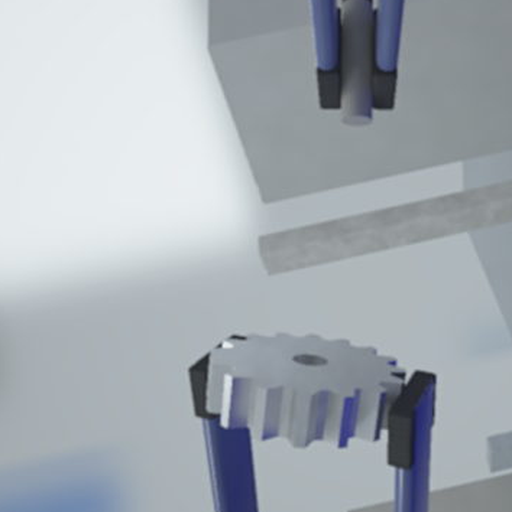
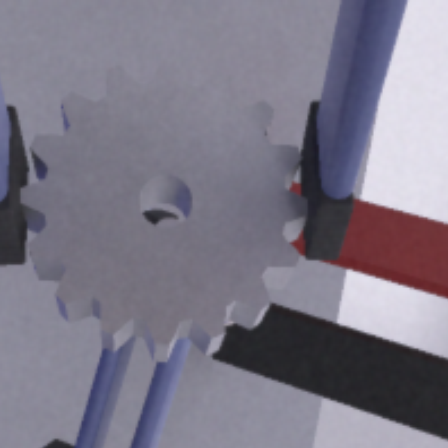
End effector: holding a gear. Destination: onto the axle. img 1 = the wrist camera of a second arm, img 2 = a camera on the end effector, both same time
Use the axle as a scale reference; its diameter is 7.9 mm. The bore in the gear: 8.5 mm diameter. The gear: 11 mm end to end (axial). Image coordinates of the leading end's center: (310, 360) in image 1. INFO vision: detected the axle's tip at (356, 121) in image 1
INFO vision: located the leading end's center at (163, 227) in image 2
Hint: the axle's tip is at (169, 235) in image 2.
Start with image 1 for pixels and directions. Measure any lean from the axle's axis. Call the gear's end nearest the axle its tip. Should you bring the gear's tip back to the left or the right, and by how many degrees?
The left, 7°

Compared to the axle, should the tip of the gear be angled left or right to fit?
Left.

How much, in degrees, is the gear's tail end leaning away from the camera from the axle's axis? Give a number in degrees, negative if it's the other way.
13

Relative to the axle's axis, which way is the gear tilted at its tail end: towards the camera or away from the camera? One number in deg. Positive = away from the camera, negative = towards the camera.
13

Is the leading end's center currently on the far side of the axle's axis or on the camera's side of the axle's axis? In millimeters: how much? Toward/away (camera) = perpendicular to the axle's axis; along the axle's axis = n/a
camera's side, 6 mm

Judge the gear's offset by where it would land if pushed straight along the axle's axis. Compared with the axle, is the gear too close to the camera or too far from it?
Too close
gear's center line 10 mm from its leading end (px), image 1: (305, 399)
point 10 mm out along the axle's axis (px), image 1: (356, 160)
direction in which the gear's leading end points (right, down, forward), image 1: [0.13, -0.97, -0.19]
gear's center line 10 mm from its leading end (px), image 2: (165, 204)
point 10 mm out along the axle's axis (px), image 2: (162, 226)
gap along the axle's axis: 59 mm
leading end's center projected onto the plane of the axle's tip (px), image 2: (202, 277)
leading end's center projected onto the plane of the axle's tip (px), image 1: (311, 112)

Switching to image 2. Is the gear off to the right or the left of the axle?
It's off to the right.

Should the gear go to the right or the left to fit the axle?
It should go to the left.
